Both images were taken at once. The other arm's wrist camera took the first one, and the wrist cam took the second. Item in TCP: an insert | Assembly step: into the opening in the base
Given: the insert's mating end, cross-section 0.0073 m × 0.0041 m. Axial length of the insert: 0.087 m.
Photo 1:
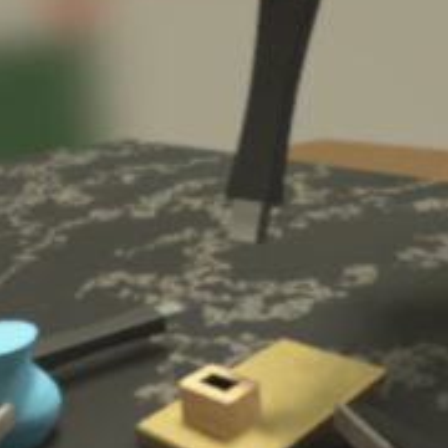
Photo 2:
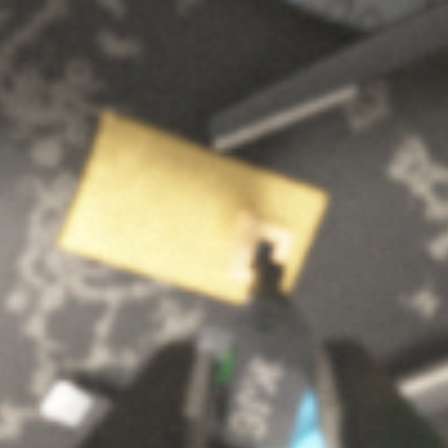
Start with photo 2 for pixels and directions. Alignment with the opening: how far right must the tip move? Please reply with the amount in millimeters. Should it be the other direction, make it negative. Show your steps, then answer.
Tip at (263, 278), opening at (262, 256)
Gap along the axis ≈ 30.3 mm
Pushed straight in, it lands at (222, 240)
Its miss has a component of 40.9 px left
Scale that way ≈ 4.14 px/mm
Offset = 40.9 / 4.14 = 9.9 mm
Final answer: +9.9
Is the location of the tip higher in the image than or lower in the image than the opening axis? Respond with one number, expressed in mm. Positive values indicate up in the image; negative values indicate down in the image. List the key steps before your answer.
Tip at (263, 278), opening at (262, 256)
Gap along the axis ≈ 30.3 mm
Pushed straight in, it lands at (222, 240)
Its miss has a component of 19.7 px up in the image
Scale that way ≈ 4.15 px/mm
Offset = 19.7 / 4.15 = 4.7 mm
Final answer: +4.7
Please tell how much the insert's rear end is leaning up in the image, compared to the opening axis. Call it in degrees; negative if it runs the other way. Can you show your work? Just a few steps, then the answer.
Tip at (263, 278)
50 mm back along its center line: (264, 336)
If it were straight, that would be at (365, 371)
The difference has a component of 40.3 px up in the image
At about 6.02 px/mm, that's 40.3 / 6.02 = 6.7 mm
Its rear end leans asin(6.7 / 50) = 8° that way, so its tip points down in the image
Final answer: +8
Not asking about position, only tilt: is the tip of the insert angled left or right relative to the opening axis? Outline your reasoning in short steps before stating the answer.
Tip at (263, 278)
50 mm back along its center line: (264, 336)
If it were straight, that would be at (365, 371)
The difference has a component of 94.9 px left
At about 6.04 px/mm, that's 94.9 / 6.04 = 15.7 mm
Its rear end leans asin(15.7 / 50) = 18° that way, so its tip points right
Final answer: Right
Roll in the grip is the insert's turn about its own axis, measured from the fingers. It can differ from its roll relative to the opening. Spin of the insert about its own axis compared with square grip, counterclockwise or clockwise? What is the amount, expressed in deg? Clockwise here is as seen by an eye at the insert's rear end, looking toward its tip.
Can't tell exactly from this view: probably between 35 deg clockwise and 2 deg clockwise. I'd look again from closer, or from another side.
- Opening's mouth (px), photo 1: (218, 382)
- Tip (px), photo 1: (246, 241)
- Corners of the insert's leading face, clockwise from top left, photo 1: (227, 237), (237, 239), (265, 244), (254, 242)
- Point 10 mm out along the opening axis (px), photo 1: (216, 342)
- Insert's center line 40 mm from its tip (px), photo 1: (280, 49)
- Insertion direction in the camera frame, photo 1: [0.08, 0.91, 0.40]
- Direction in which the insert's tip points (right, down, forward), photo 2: [0.00, -0.11, 0.99]
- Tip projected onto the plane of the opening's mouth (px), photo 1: (251, 364)
